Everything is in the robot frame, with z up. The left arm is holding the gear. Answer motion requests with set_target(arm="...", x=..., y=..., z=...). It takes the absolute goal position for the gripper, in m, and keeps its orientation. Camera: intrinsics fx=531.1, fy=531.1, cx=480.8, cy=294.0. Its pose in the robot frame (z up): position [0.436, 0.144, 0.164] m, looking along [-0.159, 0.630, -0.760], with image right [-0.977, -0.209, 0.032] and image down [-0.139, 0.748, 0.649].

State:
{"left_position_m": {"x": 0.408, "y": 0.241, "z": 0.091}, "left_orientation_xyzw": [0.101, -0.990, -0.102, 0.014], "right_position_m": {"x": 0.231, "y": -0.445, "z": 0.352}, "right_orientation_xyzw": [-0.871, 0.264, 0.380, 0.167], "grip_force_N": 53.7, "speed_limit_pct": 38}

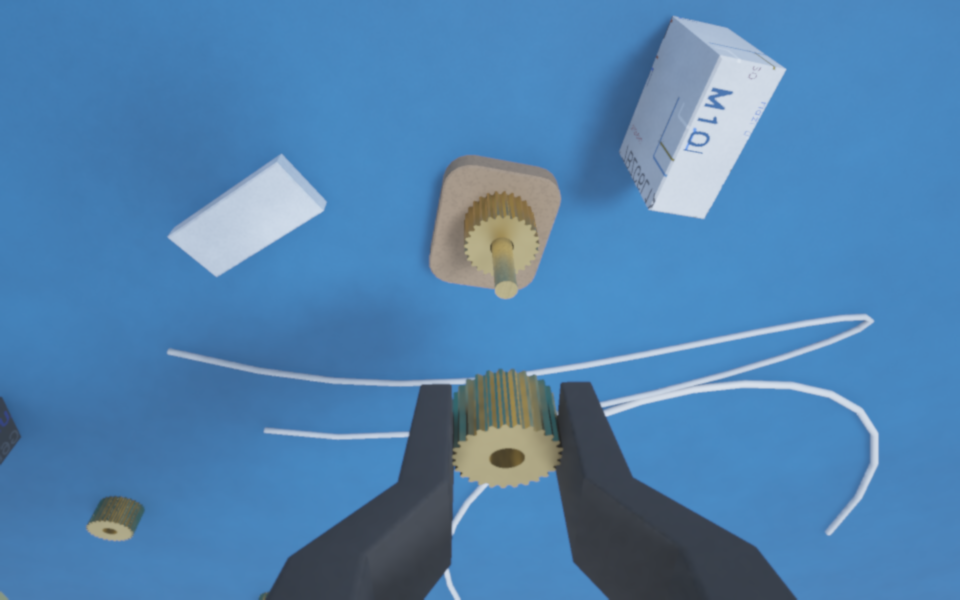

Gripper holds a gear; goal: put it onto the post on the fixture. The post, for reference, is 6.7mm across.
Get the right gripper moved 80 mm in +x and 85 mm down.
set_target(arm="right", x=0.311, y=-0.445, z=0.267)
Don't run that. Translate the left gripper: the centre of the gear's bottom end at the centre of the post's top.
set_target(arm="left", x=0.405, y=0.239, z=0.051)
